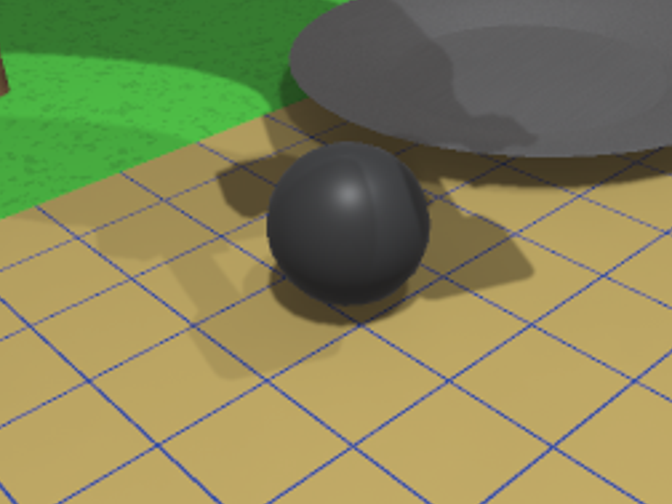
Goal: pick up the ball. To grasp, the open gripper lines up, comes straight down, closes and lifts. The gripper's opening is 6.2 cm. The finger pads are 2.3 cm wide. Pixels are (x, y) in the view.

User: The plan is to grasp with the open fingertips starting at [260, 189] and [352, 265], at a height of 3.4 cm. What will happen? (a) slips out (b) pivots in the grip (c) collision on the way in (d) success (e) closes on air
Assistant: d
